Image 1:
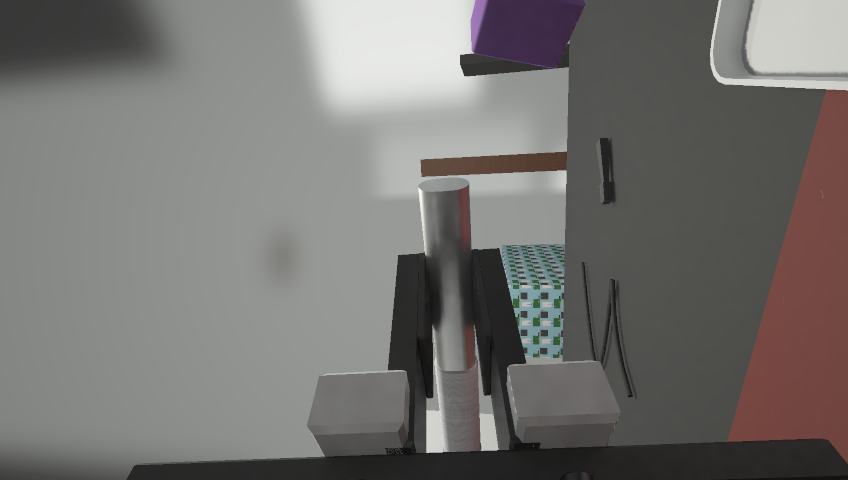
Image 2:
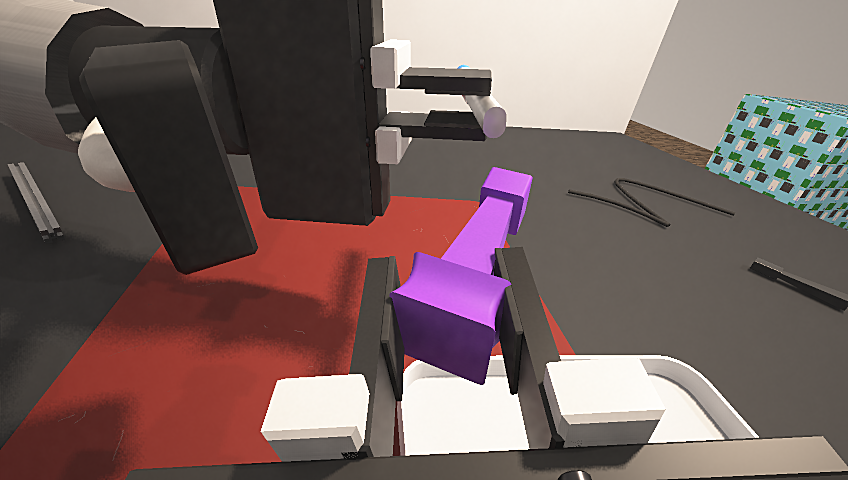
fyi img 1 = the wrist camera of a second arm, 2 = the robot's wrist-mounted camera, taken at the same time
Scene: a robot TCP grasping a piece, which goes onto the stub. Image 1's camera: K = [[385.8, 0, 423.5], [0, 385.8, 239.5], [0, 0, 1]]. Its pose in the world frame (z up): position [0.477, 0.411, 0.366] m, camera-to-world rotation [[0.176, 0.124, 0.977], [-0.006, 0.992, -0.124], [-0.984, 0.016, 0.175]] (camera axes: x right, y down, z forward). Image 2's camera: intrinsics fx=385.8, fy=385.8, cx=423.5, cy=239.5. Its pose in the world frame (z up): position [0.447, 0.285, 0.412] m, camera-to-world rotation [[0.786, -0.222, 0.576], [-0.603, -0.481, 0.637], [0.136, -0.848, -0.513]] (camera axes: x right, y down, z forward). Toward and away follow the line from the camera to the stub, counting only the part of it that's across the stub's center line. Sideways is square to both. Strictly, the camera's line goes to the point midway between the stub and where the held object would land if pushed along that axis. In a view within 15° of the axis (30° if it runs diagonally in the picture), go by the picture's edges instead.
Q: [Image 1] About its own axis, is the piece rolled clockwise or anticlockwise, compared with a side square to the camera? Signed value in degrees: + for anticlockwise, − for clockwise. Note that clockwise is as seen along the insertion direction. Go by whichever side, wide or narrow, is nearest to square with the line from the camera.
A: +14
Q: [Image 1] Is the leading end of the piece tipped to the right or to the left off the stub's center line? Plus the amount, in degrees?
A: left, 16°
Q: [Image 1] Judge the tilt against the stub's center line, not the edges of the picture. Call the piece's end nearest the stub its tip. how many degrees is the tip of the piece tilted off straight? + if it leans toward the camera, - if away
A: -25°
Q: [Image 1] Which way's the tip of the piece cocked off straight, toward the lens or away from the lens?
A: Away
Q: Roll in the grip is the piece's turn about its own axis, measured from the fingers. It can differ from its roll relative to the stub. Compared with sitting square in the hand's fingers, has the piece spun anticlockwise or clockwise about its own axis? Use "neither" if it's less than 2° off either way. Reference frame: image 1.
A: clockwise
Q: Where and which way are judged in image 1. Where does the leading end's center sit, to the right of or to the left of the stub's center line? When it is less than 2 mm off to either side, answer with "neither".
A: right
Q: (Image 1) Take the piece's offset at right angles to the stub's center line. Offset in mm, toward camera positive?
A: -2.7 mm
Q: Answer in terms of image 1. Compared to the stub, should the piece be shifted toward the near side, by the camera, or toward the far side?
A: Toward the near side, 2.7 mm.
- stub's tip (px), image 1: (443, 184)
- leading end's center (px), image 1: (511, 43)
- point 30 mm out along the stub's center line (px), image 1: (433, 43)
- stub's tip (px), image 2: (494, 122)
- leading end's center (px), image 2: (508, 190)
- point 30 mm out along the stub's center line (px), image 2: (512, 147)
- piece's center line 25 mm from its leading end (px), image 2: (486, 238)
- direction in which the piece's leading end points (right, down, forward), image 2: [0.41, -0.67, 0.62]
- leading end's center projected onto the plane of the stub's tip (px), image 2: (493, 161)
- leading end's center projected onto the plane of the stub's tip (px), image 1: (509, 177)
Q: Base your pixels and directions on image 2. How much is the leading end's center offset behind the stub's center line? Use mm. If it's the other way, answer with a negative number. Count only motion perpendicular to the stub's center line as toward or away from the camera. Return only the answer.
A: +13.8
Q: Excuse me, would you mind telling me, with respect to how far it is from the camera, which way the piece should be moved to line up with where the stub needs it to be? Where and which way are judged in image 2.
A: Nearer the camera
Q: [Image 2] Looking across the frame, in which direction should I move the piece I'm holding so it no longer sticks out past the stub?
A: To the right.
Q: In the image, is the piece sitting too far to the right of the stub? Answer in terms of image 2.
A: No
